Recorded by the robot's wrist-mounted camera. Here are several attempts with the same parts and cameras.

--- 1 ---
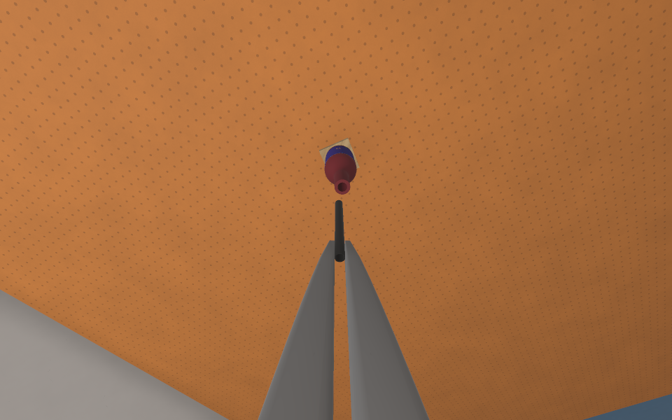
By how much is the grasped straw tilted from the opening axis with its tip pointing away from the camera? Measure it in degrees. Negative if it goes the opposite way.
-2
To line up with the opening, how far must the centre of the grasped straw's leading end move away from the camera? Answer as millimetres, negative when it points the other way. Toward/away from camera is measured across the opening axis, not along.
-5.7
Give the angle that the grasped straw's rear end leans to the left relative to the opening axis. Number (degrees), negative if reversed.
1
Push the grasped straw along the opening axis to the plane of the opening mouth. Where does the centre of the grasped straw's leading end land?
(338, 193)
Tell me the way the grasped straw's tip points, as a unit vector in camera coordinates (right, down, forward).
[0.00, -0.46, 0.89]

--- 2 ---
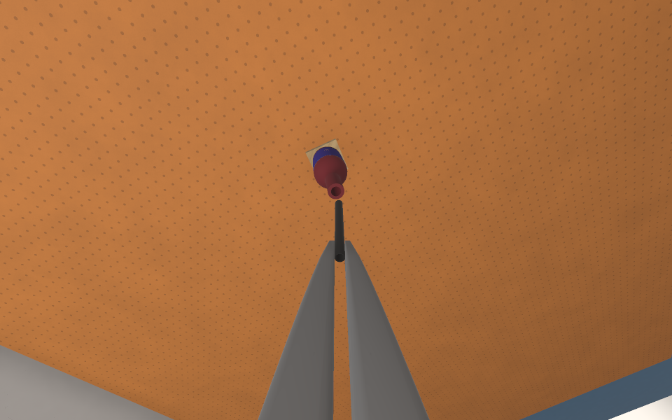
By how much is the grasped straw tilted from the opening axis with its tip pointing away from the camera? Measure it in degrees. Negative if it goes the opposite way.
-1
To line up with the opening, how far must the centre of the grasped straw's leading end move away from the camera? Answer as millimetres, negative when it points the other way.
-7.3
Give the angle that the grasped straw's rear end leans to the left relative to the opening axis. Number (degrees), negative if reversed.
6
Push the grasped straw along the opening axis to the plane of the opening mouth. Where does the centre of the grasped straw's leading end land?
(337, 199)
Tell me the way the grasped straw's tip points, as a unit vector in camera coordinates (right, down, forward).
[0.00, -0.46, 0.89]
